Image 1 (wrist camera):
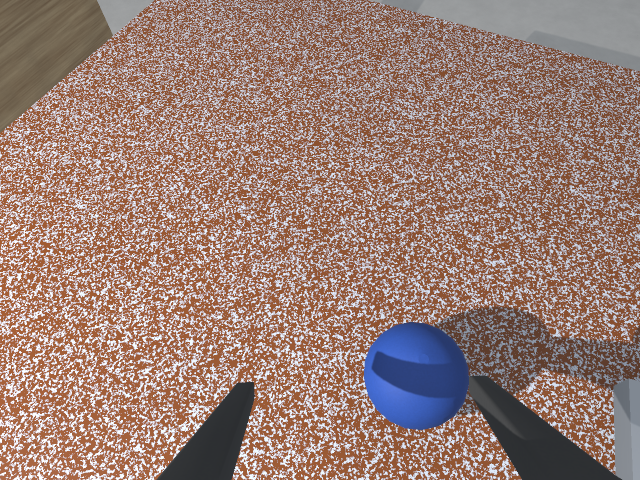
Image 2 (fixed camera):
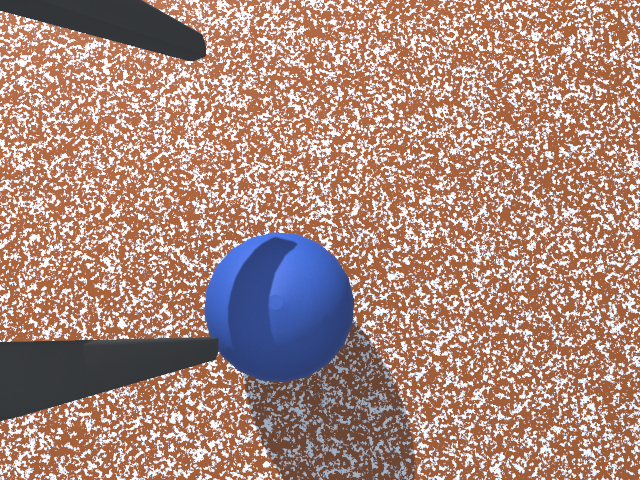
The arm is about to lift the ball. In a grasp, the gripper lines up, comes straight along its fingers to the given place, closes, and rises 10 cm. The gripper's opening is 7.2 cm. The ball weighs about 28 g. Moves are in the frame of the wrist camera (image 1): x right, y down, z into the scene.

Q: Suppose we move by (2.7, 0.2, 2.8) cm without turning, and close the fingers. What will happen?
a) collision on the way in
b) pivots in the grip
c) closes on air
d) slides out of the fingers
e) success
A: d

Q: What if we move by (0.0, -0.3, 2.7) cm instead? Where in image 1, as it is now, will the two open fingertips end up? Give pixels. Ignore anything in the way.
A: (264, 358) and (446, 353)
